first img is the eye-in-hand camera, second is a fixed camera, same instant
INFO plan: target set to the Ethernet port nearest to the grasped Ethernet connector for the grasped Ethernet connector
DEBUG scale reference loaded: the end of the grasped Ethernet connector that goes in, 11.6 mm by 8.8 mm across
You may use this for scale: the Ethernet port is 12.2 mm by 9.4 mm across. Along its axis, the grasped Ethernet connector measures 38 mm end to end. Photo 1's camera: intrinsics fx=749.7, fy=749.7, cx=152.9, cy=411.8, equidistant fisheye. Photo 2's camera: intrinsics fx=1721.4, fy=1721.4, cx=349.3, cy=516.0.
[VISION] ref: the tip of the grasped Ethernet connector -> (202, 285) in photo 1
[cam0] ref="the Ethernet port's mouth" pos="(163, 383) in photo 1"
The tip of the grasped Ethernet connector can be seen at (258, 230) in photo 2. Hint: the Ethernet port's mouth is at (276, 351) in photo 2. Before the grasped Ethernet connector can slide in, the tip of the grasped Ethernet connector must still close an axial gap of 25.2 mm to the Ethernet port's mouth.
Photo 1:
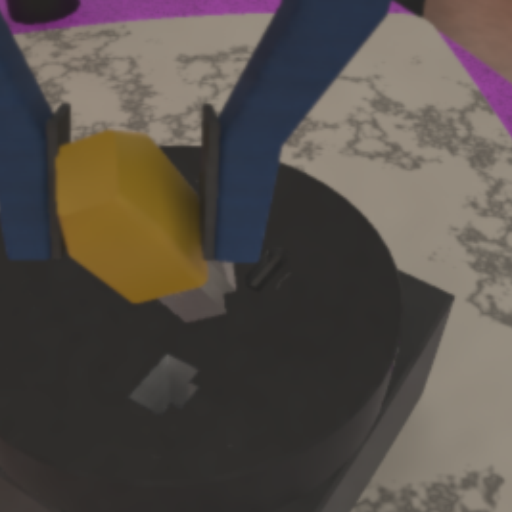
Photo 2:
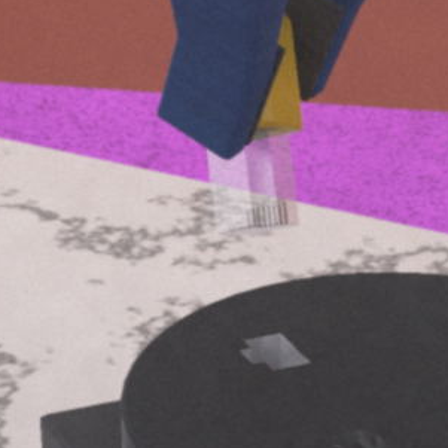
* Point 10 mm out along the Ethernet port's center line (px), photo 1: (160, 349)
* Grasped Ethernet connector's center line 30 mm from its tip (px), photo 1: (117, 201)
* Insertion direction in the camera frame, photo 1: [0.07, 0.58, 0.81]
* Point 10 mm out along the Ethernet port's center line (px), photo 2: (278, 298)
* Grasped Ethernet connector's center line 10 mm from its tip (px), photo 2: (250, 167)
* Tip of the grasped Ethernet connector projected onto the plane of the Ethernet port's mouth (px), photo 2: (255, 369)
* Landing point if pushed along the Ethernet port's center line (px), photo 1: (205, 381)
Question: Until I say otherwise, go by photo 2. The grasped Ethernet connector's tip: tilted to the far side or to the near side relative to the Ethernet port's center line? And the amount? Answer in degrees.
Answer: Near side, 28 degrees
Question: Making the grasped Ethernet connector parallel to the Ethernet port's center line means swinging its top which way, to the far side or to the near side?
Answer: Near side
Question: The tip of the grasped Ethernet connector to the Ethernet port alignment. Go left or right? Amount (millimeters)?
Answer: Right, 3.5 mm
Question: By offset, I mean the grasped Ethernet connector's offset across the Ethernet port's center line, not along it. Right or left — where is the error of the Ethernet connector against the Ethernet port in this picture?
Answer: Left
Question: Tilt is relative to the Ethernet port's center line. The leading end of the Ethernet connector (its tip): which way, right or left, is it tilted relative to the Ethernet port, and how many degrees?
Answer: Right, 8°
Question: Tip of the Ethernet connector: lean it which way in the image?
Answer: Left
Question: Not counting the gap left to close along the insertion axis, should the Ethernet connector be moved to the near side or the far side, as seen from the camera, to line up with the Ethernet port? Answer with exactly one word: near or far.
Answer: far
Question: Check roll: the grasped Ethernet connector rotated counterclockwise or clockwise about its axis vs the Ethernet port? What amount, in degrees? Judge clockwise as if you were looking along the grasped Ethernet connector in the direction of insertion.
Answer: Counterclockwise, 36 degrees
